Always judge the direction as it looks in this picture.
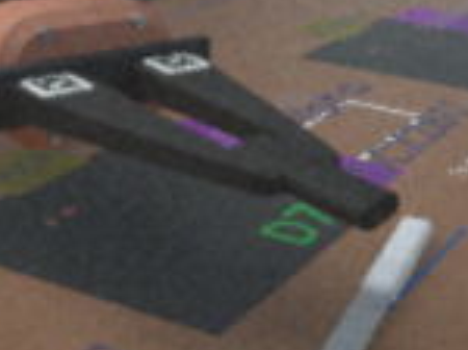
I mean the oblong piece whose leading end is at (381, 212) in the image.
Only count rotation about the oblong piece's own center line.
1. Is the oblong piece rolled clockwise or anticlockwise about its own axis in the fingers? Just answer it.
anticlockwise
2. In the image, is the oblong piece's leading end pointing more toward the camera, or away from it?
toward
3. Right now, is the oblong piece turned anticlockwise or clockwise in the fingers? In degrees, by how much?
14° anticlockwise
